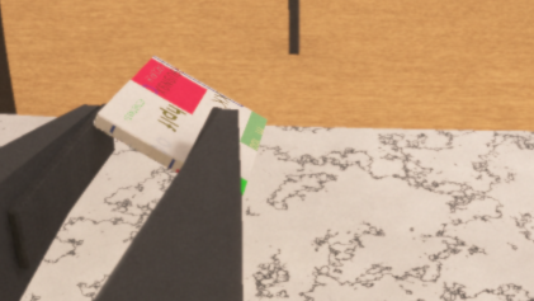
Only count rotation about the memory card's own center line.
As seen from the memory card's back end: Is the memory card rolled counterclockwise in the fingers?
No
